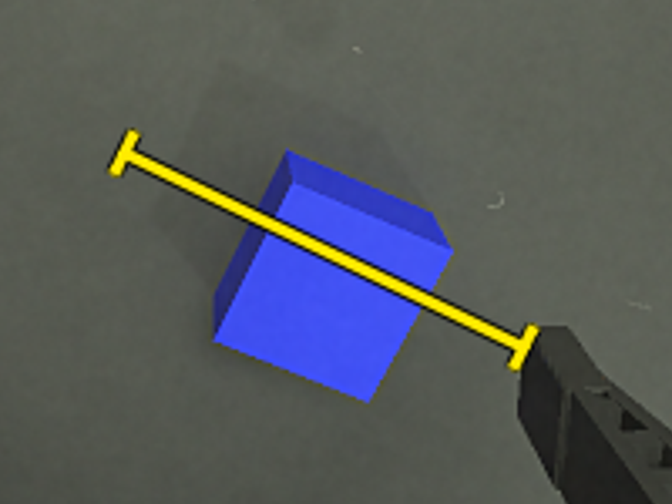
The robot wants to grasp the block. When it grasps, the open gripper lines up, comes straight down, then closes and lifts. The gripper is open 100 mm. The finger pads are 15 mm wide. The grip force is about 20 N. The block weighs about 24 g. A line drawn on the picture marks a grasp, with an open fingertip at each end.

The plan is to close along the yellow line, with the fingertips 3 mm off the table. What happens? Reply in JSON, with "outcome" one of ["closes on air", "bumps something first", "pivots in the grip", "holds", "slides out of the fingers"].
{"outcome": "holds"}
